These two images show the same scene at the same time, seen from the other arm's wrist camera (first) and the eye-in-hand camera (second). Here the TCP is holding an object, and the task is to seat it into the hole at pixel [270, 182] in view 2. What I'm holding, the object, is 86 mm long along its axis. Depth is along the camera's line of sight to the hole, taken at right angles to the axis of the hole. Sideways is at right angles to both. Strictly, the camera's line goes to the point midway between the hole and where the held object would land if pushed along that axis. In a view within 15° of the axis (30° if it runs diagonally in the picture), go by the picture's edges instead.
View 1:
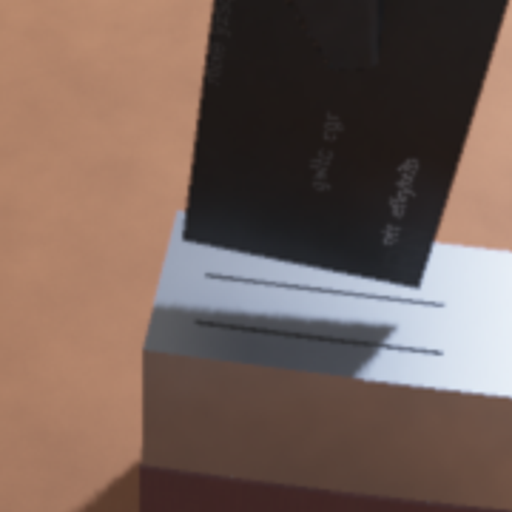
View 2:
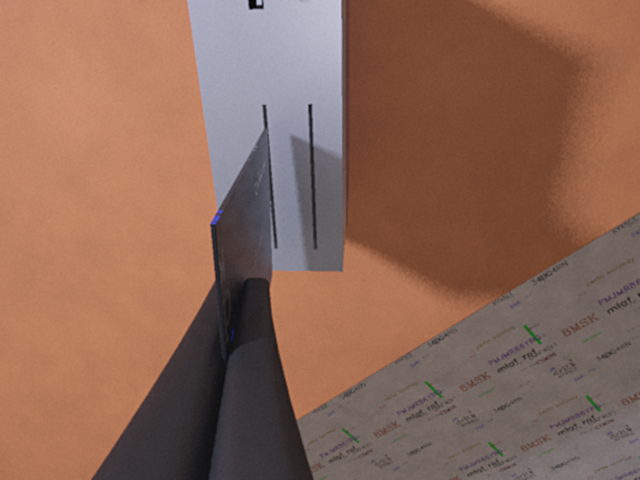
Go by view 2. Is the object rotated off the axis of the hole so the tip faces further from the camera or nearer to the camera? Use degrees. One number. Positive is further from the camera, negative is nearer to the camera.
+5.9
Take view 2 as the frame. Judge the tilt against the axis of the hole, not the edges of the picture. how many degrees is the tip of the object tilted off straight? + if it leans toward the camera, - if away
-5.9°
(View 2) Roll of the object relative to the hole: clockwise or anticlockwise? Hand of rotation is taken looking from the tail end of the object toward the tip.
clockwise
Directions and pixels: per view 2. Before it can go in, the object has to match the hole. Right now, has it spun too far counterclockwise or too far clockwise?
clockwise
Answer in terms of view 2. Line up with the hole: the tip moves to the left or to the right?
left
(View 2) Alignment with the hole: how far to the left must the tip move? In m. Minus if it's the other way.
+0.0030
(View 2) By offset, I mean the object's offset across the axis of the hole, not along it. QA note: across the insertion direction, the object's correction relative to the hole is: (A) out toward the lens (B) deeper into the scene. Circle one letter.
A
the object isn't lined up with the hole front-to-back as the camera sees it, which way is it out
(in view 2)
back, away from the camera
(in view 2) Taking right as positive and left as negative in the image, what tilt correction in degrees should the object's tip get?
2.8°
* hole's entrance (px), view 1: (324, 290)
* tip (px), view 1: (300, 264)
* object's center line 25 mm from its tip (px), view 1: (318, 185)
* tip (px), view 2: (269, 205)
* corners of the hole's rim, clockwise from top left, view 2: (262, 107), (266, 107), (277, 247), (274, 247)
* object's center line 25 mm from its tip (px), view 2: (261, 233)
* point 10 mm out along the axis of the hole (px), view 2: (265, 192)
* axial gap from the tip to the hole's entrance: 0.0071 m
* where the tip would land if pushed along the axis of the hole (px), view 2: (272, 197)
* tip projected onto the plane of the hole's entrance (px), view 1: (298, 287)
